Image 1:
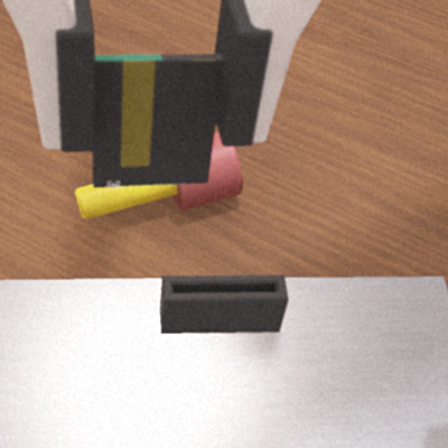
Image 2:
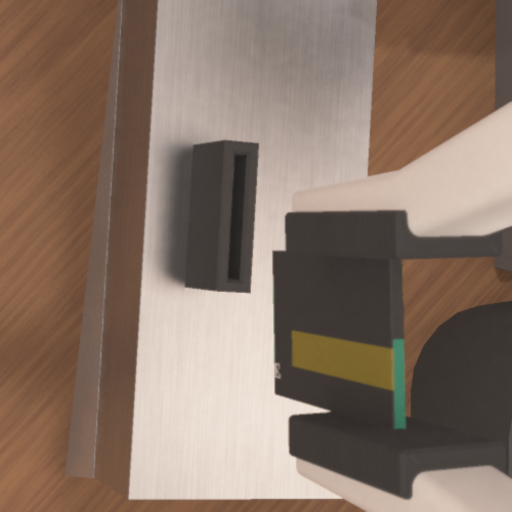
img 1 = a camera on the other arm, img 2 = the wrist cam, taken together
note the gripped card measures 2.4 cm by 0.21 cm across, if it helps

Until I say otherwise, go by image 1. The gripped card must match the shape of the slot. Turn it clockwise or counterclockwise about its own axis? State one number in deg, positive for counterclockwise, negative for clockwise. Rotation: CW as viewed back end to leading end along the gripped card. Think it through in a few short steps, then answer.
Across its leading end, its midline runs from (92, 185) to (207, 180)
Matched to the slot, that would run from (92, 182) to (207, 183)
So it's rolled about 5° counterclockwise
Final answer: -5

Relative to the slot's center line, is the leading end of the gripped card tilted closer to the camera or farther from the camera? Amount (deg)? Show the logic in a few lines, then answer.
If it were straight, the gripped card would be seen about 45° from end-on
It's seen about 45° from end-on
Its back end leans 45 - 45 = 0°
Final answer: 0°

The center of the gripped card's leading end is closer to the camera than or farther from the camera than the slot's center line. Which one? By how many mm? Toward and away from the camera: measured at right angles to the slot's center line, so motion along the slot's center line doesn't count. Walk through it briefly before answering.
Image 1: leading end at (151, 182), slot at (225, 286)
Image 2: leading end at (278, 322), slot at (238, 216)
Let g be the gap along the axis, d the offset away from image 1's camera, and s the offset to the right in image 1
s ≈ -19.0 mm
In image 1 it looks 18.7 mm out along the axis: 0.62 g + 0.78 d + 0.06 s = 18.7
In image 2 it looks 6.2 mm out along the axis: 0.48 g - 0.85 d + 0.21 s = 6.2
Solving: g = 27.5 mm, d = 3.6 mm
Final answer: Farther, 3.6 mm
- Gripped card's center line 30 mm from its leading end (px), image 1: (158, 66)
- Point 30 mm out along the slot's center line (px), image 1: (241, 198)
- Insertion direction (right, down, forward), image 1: [-0.15, 0.63, 0.76]
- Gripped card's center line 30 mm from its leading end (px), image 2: (389, 341)
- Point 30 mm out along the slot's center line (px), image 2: (327, 215)
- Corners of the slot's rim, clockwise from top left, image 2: (236, 153), (248, 154), (241, 280), (229, 279)
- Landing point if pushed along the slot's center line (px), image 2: (202, 309)
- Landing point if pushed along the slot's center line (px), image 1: (145, 265)

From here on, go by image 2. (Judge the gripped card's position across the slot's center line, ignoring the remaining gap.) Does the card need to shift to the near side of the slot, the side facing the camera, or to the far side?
far

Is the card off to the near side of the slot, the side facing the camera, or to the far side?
near

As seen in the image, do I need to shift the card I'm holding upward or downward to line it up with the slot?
upward

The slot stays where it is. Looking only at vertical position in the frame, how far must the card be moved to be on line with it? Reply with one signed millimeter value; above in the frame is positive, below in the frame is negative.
+18.3 mm
